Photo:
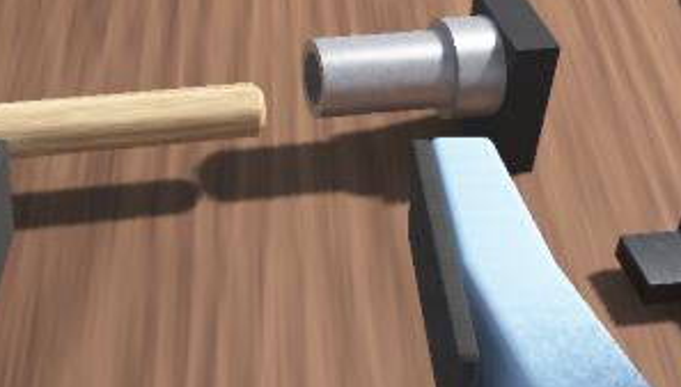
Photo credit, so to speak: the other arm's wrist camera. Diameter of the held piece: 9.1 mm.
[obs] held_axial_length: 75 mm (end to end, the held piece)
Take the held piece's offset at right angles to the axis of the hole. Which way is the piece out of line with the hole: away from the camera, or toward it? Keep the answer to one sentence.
It is out of line toward the camera.
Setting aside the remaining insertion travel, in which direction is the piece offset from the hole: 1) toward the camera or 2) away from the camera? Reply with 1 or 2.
1
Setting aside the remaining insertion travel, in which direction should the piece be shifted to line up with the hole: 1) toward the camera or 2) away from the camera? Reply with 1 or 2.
2
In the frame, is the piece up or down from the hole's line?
It's down from the line in the frame.
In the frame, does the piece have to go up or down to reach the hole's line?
It has to go up in the frame.
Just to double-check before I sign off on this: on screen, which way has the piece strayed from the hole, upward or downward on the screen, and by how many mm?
Downward, 4 mm
